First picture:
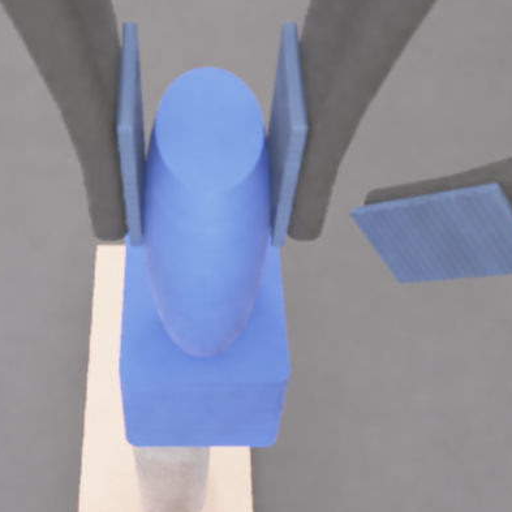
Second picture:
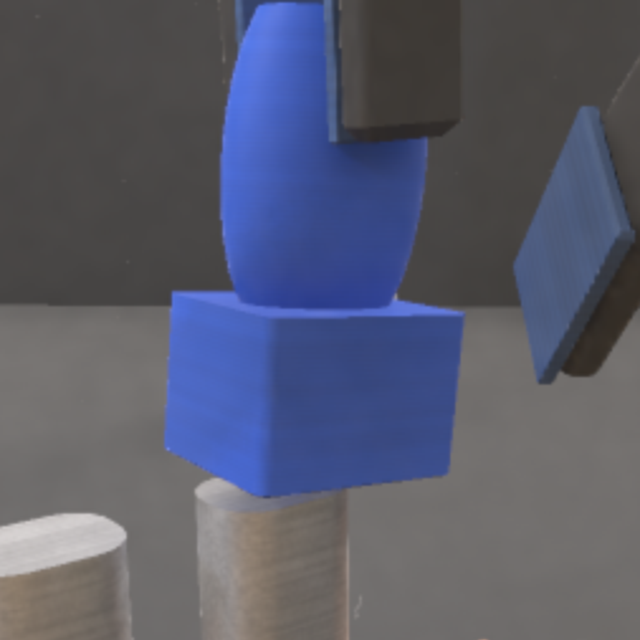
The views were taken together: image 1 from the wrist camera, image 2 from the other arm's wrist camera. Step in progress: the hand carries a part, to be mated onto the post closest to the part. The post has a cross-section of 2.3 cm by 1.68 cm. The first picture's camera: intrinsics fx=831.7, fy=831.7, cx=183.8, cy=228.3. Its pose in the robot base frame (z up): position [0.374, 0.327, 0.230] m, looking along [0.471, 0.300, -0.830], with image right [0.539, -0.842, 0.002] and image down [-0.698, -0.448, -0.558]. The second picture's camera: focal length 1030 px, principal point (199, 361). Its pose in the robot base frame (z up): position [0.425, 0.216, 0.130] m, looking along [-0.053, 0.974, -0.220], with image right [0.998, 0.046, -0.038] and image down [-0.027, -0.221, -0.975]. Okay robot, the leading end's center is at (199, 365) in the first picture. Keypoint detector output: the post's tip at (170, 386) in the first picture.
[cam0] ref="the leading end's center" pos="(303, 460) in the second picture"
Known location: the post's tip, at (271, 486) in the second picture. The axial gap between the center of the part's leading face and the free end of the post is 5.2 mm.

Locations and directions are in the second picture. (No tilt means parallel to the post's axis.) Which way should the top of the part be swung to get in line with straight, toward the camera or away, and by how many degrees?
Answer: Toward the camera, 3°

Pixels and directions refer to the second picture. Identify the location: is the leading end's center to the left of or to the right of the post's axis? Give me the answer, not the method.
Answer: right

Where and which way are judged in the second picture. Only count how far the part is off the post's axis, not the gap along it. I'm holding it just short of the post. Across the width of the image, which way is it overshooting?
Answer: To the right.

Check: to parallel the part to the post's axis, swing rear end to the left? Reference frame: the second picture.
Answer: yes

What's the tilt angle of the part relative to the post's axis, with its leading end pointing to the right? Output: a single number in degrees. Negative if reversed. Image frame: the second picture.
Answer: -5

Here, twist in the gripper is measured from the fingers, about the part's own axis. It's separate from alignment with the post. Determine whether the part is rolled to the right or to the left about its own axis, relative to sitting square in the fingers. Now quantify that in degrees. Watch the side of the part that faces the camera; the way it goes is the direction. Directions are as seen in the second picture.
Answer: 0°

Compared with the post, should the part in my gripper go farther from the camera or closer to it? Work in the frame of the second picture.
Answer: It should go farther from the camera.

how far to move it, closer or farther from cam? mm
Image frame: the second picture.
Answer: farther, 3.5 mm
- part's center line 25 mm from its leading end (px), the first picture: (202, 289)
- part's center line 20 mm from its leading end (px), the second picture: (314, 325)
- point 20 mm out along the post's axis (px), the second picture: (268, 357)
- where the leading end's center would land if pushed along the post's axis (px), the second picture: (304, 494)
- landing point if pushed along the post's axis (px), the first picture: (199, 376)

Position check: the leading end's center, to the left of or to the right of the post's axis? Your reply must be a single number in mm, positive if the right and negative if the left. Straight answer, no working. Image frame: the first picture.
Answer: +5.6

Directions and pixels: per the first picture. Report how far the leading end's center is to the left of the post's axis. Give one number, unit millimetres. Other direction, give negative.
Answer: -5.6
